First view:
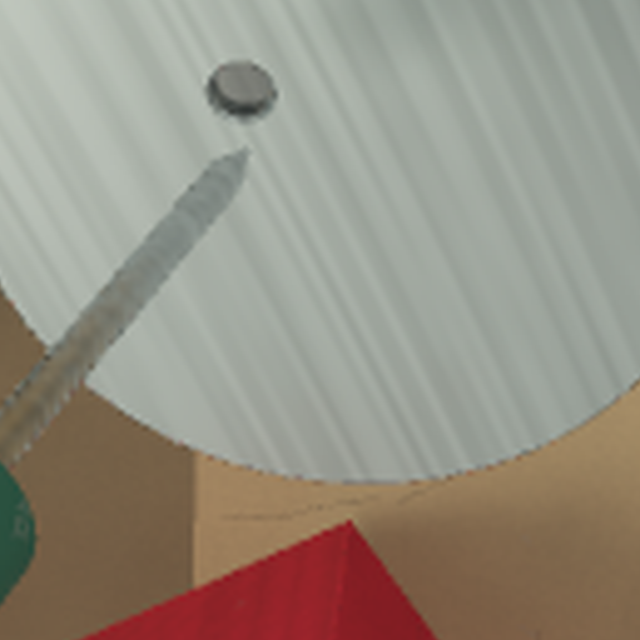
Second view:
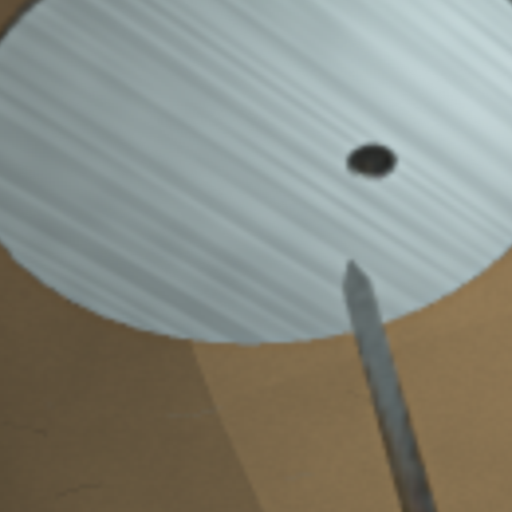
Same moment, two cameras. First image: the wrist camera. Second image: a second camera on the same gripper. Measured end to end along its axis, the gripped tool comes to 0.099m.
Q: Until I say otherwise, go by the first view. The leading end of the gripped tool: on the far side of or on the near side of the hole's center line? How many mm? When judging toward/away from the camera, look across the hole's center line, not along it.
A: 2 mm to the near side
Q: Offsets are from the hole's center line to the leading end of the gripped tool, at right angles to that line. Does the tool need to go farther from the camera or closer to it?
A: Farther from the camera, by 2 mm.
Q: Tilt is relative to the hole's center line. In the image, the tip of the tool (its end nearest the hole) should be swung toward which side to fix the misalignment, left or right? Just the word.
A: left
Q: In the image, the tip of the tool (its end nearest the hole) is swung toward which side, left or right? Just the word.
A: right
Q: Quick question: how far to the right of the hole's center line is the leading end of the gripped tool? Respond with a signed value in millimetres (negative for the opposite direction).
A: 1
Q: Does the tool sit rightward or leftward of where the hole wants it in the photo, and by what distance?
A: Rightward, 1 mm
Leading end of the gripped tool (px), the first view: (247, 150)
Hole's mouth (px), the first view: (241, 93)
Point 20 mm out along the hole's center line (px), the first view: (202, 258)
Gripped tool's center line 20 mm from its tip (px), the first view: (109, 314)
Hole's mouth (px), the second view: (371, 162)
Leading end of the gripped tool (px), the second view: (349, 261)
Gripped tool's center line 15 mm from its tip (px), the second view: (380, 372)
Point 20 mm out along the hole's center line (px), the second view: (349, 315)
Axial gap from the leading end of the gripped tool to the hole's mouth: 11 mm
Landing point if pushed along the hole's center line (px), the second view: (362, 181)
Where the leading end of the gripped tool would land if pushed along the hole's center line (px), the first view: (265, 66)
